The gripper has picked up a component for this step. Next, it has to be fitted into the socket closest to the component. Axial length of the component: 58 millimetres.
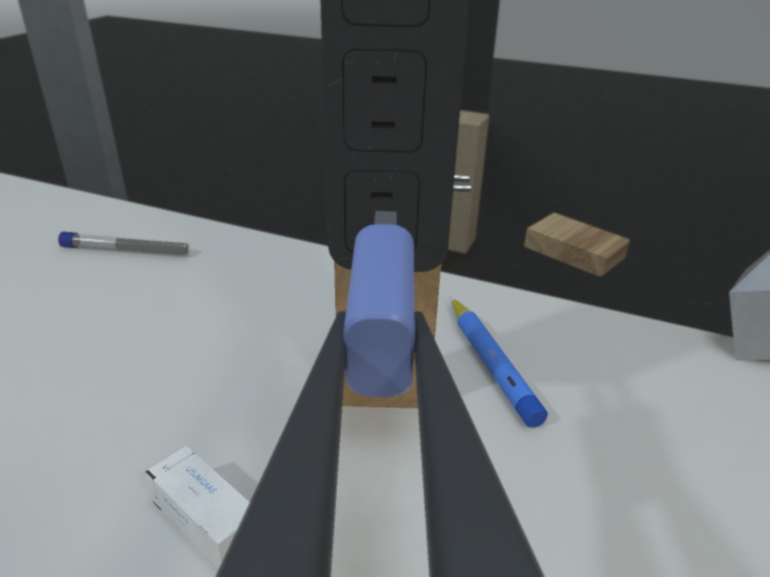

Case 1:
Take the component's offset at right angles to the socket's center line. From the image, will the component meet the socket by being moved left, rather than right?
Yes
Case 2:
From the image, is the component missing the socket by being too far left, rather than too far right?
No
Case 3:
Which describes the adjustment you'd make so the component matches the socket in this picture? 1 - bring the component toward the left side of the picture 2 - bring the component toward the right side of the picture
1
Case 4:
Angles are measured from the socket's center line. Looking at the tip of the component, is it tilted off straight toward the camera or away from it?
Toward
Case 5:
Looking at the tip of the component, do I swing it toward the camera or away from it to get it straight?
Away
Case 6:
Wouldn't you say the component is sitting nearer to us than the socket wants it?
No
